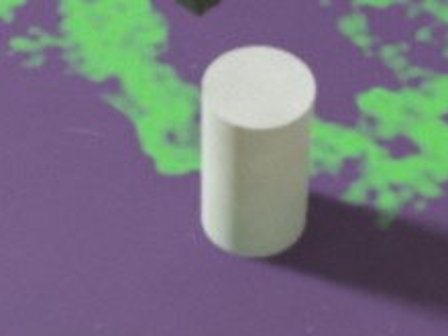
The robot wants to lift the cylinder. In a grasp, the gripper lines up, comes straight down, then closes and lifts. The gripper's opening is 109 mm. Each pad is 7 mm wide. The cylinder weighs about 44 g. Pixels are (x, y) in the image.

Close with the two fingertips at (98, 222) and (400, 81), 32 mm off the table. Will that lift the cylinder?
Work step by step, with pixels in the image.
Way in: clear.
The fingers overlap it by 27 mm from their tips.
Width at the pads: 32 mm
Once gripped, the pads press on it head-on.
Weight: about 44 g
Center of mass: (256, 154), 1 mm horizontally from the middle of where it's gripped
The pads can hold that.
Answer: Yes
